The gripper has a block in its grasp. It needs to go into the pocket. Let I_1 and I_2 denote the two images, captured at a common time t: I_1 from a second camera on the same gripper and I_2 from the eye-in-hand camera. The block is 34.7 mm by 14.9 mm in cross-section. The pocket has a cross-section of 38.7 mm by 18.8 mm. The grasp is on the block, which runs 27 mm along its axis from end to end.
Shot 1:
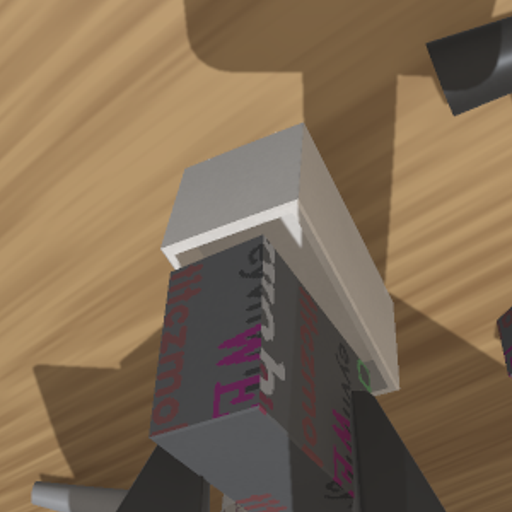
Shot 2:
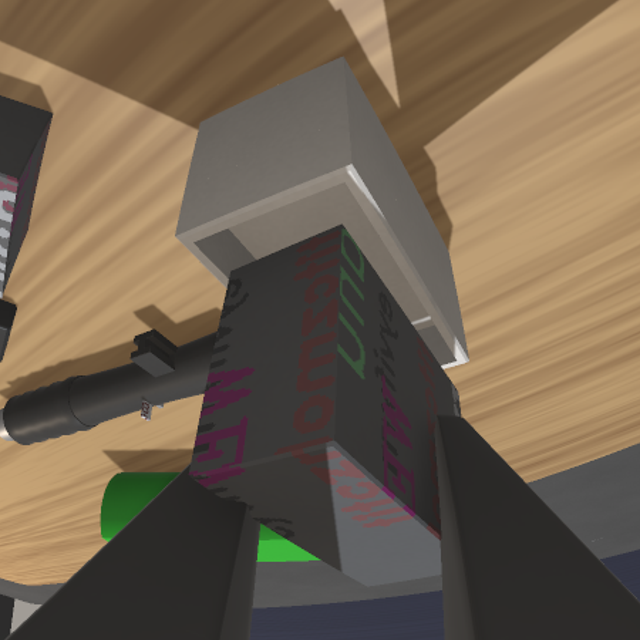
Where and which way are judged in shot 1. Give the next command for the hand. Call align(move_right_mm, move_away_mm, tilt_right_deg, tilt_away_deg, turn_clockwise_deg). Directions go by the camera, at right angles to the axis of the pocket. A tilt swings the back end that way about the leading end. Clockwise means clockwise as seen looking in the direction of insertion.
align(1.8, 2.6, -4, -6, 3)
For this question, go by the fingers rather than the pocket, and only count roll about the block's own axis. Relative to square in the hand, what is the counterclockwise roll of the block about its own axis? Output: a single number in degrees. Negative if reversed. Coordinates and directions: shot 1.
29
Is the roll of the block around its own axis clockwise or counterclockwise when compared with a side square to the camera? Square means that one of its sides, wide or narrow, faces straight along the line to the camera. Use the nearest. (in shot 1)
Counterclockwise
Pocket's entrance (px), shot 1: (289, 326)
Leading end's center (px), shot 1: (277, 324)
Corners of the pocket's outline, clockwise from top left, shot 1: (174, 254), (292, 212), (388, 387), (286, 414)
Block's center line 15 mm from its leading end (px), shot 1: (277, 408)
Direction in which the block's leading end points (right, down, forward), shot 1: [0.00, -0.74, 0.67]
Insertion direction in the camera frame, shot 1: [0.06, -0.66, 0.75]
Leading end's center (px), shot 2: (357, 337)
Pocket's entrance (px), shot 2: (343, 310)
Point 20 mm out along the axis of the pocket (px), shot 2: (349, 456)
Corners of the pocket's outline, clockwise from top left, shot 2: (193, 242), (344, 182), (457, 361), (342, 392)
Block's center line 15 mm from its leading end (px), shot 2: (355, 437)
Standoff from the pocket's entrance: 2.3 mm
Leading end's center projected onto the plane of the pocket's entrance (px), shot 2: (356, 322)
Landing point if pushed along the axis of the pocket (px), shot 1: (278, 313)
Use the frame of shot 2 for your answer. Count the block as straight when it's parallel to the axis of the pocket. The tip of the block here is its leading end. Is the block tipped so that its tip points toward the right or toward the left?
Its tip points toward the right.
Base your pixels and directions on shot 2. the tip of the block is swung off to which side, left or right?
right
